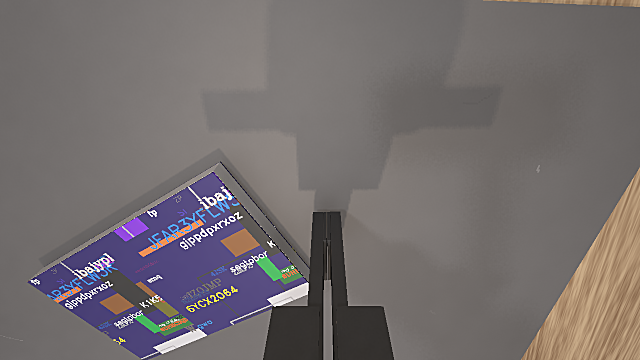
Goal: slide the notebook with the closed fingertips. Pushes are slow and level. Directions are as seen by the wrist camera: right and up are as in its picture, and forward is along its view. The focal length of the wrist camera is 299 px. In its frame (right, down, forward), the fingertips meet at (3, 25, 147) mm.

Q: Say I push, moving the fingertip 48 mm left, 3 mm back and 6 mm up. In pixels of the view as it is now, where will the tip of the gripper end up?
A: (227, 219)

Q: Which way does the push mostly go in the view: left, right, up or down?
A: left

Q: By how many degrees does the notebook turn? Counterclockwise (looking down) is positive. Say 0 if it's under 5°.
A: 12

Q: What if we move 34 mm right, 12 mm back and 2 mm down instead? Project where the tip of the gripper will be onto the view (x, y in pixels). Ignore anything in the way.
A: (402, 240)
